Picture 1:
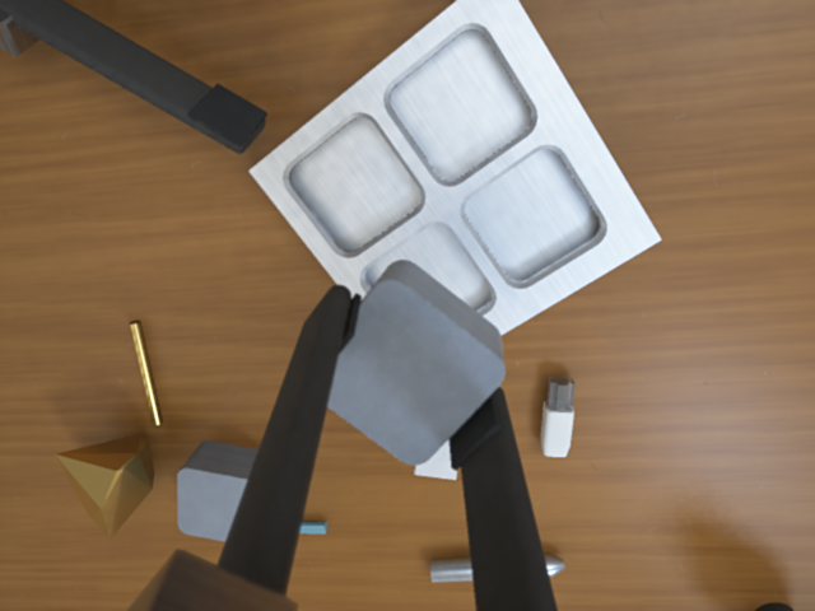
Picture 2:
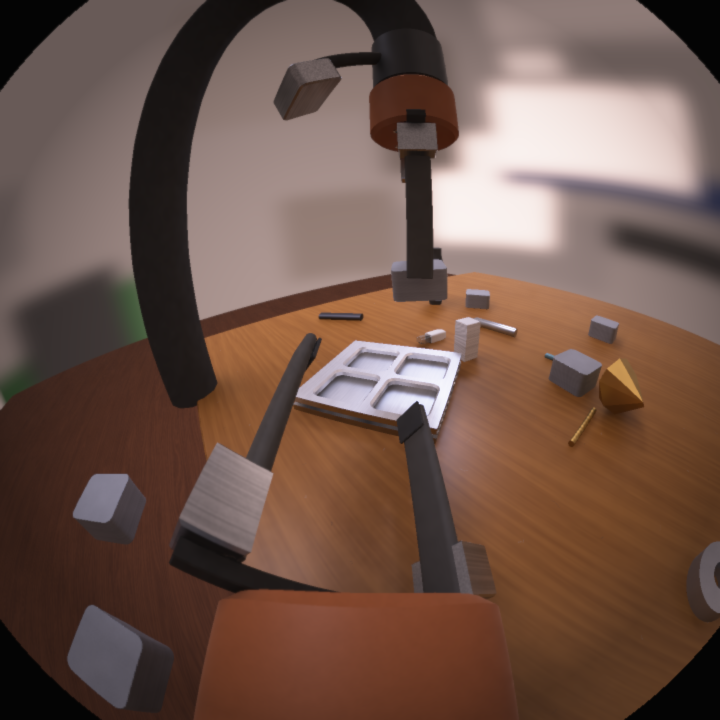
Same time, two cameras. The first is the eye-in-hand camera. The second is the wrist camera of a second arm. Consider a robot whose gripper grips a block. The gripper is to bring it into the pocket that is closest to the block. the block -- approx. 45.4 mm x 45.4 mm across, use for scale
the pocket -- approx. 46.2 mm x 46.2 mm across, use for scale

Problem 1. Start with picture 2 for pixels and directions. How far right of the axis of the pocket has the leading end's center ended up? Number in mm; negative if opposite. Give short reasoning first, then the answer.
Leading end at [419, 293], pocket at [423, 365]
Gap along the axis ≈ 73.3 mm
Pushed straight in, it lands at [419, 366]
Its miss has a component of 3.7 px left
Scale that way ≈ 1.01 px/mm
Offset = 3.7 / 1.01 = 3.7 mm
So: -3.7
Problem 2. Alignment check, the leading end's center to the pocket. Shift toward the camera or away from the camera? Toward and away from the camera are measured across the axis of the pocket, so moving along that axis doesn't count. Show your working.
Picture 2: leading end at [419, 293], pocket at [423, 365]
Picture 1: leading end at [412, 345], pocket at [427, 288]
Let g be the gap along the axis, d the offset away from picture 2's camera, and s the offset to the right in picture 2
s ≈ -3.7 mm
In picture 2 it looks 63.1 mm out along the axis: 0.88 g + 0.47 d = 63.1
In picture 1 it looks -1.0 mm across the axis (right is positive): 0.87 d - 0.49 s = -1.0
Solving: g = 73.4 mm, d = -3.2 mm
So: away
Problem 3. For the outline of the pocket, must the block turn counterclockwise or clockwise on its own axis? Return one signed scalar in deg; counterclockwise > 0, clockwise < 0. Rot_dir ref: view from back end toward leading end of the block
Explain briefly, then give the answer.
Across its leading end, its midline runs from [394, 294] to [445, 292]
Matched to the pocket, that would run from [395, 292] to [445, 294]
So it's rolled about 17° counterclockwise
So: -17
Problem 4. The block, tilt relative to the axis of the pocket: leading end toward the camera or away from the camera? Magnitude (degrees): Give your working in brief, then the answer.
If it were straight, the block would be seen about 77° from end-on
It's seen about 74° from end-on
Its back end leans 77 - 74 = 3° toward the camera, so its leading end points away from the camera
So: away, 3 degrees
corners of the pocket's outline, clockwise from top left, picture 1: [357, 276], [440, 219], [498, 301], [416, 352]
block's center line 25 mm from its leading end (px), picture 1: [403, 376]
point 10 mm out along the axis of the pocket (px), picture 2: [423, 356]
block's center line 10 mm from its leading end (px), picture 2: [419, 282]
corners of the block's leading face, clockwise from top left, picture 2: [395, 287], [442, 285], [448, 300], [393, 302]
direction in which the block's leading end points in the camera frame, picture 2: [0.12, 0.87, 0.47]
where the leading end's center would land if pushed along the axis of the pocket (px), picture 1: [427, 278]
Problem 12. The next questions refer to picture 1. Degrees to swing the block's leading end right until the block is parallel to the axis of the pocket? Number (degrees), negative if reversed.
-2
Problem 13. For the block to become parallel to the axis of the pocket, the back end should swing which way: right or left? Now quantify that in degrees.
right, 2 degrees
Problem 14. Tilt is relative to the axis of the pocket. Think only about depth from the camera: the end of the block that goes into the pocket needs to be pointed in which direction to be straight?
Toward the camera
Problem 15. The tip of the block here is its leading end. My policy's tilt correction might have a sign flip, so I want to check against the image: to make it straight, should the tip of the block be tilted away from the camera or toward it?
The tip should be tilted toward the camera.
